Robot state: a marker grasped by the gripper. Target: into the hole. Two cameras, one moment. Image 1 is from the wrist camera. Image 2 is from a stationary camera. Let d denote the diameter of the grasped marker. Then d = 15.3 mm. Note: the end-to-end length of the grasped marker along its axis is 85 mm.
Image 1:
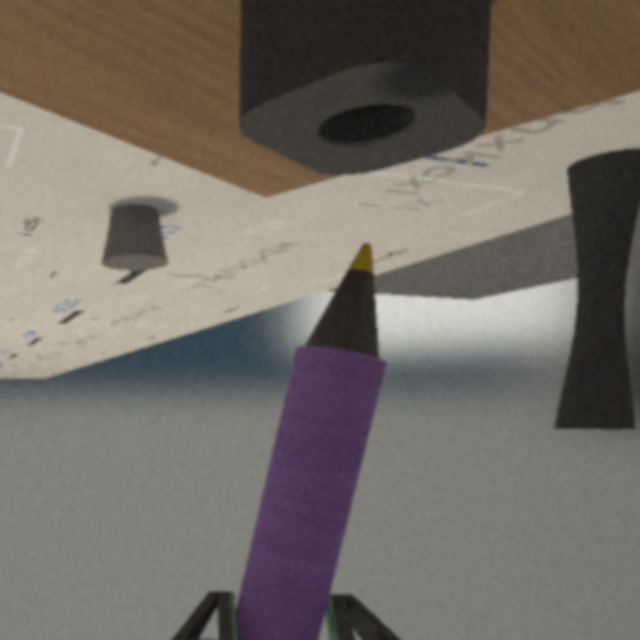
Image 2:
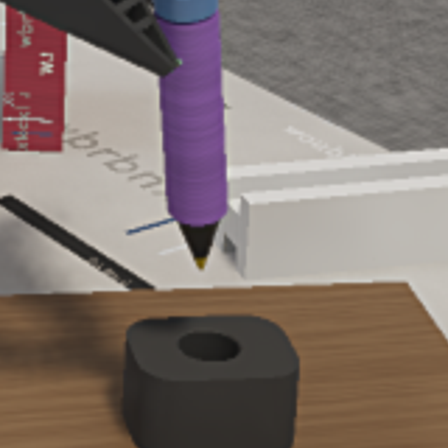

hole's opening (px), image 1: x=365, y=126
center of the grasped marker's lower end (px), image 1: x=367, y=244
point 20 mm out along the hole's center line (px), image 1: x=362, y=245
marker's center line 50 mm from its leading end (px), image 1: x=299, y=527
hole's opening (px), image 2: x=208, y=345
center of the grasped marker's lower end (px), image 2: x=201, y=268
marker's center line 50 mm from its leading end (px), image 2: x=191, y=103
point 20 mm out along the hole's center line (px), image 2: x=213, y=274
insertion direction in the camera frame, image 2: [-0.01, 0.96, 0.29]
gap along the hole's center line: 21 mm
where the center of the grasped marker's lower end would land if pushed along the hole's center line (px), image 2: x=196, y=341
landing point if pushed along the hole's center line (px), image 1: x=370, y=118
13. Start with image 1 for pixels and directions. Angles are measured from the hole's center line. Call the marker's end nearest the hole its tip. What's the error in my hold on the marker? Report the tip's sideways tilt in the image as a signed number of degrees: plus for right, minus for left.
11.6°
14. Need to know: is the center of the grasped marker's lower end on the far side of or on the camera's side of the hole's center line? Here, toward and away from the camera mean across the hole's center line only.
camera's side
